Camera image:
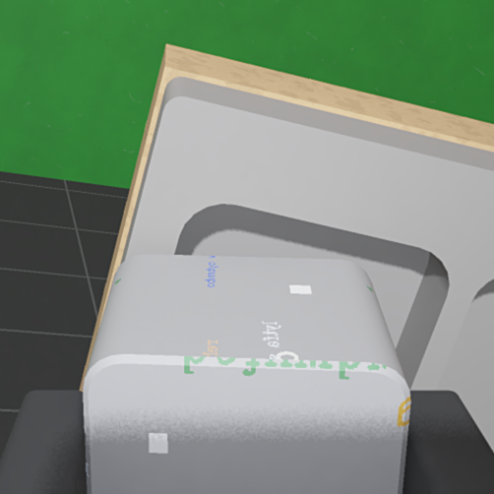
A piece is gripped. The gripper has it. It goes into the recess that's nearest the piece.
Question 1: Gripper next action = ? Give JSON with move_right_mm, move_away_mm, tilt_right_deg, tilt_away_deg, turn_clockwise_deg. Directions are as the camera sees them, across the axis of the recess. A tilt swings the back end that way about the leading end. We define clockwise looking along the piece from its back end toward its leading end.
{"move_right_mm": 8.8, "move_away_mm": -0.7, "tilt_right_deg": 3, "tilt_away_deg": 2, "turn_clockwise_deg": 14}
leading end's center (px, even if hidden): (239, 367)
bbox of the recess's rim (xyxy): [126, 194, 462, 480]
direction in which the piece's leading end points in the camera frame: [0.06, -0.28, 0.96]
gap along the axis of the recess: 3 mm
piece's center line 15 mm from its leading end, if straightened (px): (246, 427)
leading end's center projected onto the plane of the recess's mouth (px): (238, 357)
